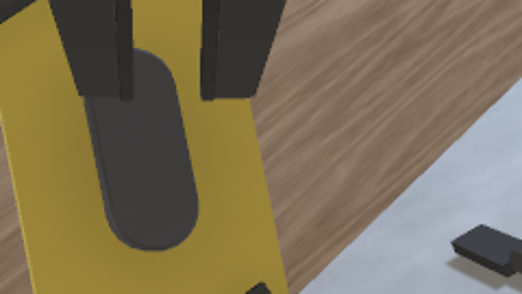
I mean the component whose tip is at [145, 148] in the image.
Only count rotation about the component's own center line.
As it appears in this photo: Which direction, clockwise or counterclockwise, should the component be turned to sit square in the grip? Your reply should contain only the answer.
counterclockwise
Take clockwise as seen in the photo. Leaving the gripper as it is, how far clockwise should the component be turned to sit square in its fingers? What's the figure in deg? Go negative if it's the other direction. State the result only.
-24
